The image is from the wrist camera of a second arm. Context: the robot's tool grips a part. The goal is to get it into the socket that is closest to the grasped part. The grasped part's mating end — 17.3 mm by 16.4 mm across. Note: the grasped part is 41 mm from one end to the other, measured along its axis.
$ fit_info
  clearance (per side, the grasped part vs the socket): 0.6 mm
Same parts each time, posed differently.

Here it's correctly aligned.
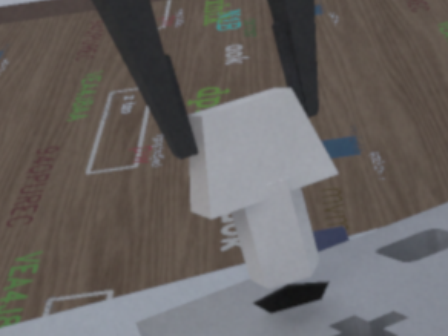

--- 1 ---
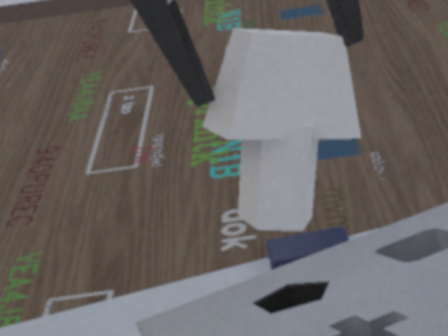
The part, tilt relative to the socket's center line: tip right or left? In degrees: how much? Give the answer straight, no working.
19° left

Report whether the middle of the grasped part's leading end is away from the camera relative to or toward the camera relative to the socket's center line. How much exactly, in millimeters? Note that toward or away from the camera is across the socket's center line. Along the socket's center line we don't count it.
2 mm toward

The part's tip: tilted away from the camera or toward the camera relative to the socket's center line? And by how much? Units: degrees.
2° away

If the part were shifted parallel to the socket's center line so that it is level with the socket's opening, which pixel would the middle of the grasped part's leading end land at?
[297, 297]

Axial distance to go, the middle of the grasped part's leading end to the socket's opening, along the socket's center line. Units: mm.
19 mm

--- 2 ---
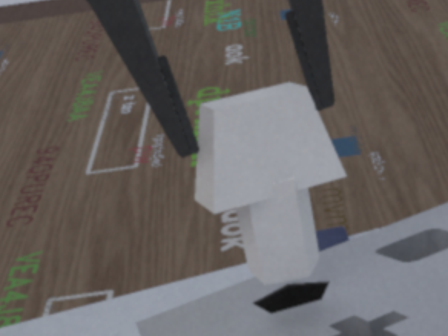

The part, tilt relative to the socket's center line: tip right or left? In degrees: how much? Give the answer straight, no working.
4° left

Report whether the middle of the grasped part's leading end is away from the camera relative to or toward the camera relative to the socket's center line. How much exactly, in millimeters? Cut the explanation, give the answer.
0 mm

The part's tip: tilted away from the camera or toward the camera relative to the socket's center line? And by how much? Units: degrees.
4° away

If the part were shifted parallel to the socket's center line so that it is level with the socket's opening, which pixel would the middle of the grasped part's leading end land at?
[292, 296]

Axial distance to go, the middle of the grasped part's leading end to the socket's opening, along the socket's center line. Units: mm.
7 mm

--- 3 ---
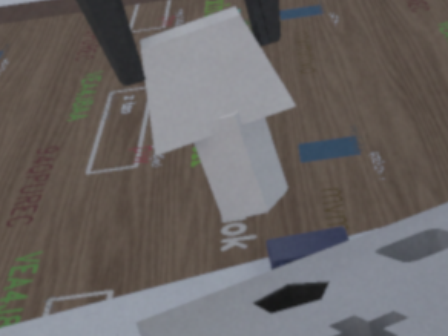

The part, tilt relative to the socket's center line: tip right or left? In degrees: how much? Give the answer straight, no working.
4° right

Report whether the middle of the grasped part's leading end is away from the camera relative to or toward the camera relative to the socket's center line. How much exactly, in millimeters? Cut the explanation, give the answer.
2 mm away

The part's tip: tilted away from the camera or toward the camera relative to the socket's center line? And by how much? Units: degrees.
10° away

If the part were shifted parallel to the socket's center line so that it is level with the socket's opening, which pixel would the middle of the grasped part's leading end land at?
[278, 296]

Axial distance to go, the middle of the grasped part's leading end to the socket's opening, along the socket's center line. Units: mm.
24 mm

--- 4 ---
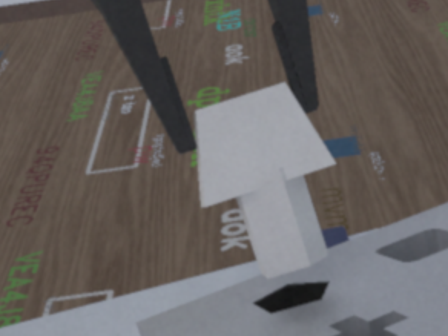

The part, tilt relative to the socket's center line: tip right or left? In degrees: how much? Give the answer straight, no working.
3° right

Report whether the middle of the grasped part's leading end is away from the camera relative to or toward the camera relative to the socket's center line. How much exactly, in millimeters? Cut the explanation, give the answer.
3 mm away

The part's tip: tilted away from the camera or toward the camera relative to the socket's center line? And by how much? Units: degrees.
11° toward

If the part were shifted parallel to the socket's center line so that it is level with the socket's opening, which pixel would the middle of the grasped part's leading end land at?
[299, 289]

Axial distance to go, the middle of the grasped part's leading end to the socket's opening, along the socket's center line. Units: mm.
6 mm

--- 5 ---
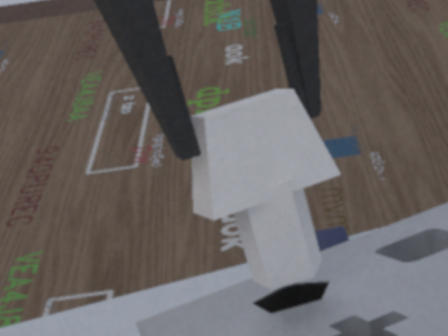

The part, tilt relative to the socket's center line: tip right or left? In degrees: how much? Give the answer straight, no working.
0°

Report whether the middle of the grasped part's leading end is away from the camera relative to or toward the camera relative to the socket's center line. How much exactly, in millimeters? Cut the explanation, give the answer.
0 mm

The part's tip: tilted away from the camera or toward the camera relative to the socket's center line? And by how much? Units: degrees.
0°

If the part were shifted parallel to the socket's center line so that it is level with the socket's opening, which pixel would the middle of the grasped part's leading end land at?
[294, 295]

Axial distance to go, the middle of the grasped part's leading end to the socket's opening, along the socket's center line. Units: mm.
5 mm

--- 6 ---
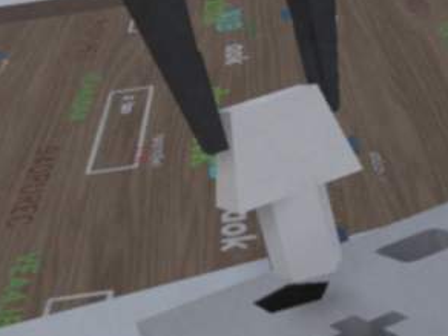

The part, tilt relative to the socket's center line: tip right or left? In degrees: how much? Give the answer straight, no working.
0°

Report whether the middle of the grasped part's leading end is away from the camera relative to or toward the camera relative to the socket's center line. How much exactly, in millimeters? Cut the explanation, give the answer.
3 mm away

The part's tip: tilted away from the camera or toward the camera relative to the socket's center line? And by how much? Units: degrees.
0°

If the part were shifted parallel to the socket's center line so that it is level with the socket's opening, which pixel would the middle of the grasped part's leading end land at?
[314, 286]

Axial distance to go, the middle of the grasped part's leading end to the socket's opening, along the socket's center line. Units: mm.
5 mm

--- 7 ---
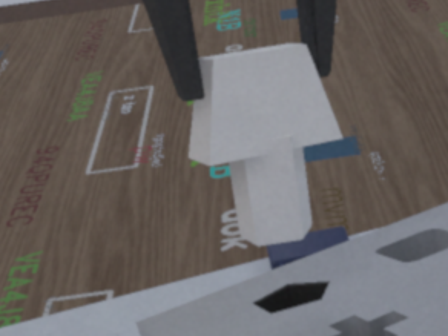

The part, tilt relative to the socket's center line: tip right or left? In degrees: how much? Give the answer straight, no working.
7° left

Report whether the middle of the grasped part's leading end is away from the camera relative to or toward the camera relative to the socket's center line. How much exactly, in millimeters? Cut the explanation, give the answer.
0 mm

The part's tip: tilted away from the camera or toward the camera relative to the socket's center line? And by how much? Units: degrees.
1° away

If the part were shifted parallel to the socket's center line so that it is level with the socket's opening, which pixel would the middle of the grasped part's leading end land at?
[294, 295]

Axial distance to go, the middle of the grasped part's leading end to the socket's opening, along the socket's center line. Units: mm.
15 mm
